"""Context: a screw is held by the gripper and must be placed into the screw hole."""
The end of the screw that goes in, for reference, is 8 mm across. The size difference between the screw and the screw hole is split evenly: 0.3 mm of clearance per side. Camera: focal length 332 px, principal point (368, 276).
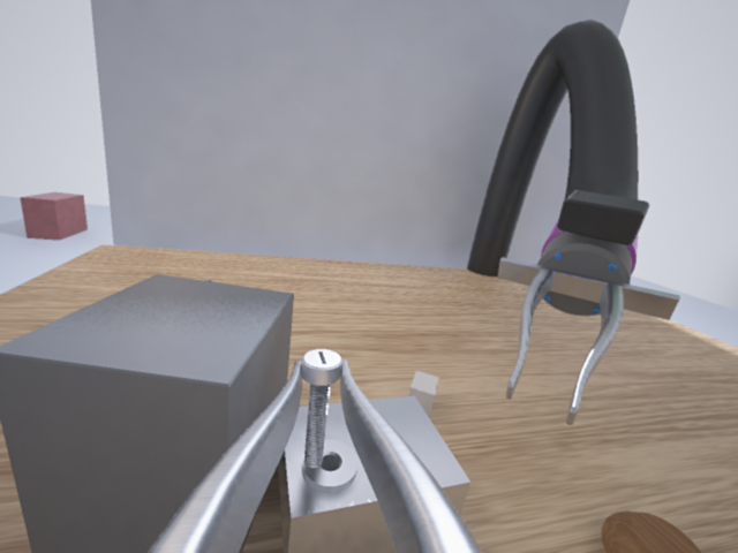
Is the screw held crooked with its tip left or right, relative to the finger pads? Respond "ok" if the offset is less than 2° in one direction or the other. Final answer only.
left
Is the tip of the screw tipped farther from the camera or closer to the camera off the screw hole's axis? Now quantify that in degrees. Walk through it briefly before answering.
If it were straight, the screw would be seen about 43° from end-on
It's seen about 46° from end-on
Its upper end leans 46 - 43 = 3° farther from the camera, so its tip points closer to the camera
Answer: 3° closer
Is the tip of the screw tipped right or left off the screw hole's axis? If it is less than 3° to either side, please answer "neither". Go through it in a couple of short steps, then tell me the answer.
Tip at (313, 461)
30 mm back along its center line: (318, 398)
If it were straight, that would be at (320, 401)
The difference has a component of 1.7 px left
At about 2.54 px/mm, that's 1.7 / 2.54 = 0.7 mm
Its upper end leans asin(0.7 / 30) = 1° that way, so its tip points right
Answer: neither
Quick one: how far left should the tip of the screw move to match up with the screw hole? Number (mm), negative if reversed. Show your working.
Tip at (313, 461), screw hole at (330, 461)
Gap along the axis ≈ 0.6 mm
Pushed straight in, it lands at (313, 462)
Its miss has a component of 17.0 px left
Scale that way ≈ 2.37 px/mm
Offset = 17.0 / 2.37 = 7.2 mm
Answer: -7.2
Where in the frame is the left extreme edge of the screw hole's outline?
(320, 460)
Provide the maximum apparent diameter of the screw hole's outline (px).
20
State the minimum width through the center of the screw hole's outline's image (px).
17
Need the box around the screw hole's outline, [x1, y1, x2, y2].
[320, 452, 340, 469]
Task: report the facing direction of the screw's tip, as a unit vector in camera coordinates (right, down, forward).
[-0.11, 0.96, 0.24]
